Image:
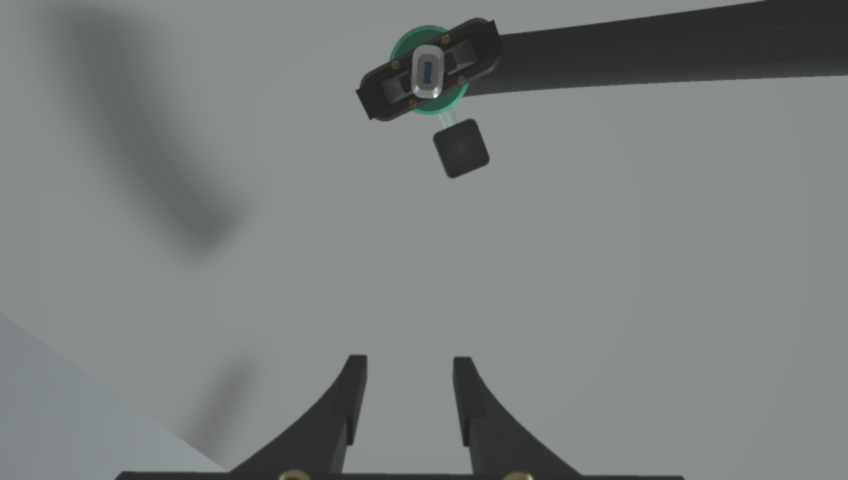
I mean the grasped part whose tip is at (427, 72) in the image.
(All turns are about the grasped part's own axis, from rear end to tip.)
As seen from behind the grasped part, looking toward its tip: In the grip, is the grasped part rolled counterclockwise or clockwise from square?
counterclockwise
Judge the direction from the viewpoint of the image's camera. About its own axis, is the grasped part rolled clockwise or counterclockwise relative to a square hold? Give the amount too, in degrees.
clockwise, 29 degrees
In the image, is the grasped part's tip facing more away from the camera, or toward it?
toward
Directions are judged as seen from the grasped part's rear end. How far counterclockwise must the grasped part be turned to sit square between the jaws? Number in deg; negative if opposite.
-29
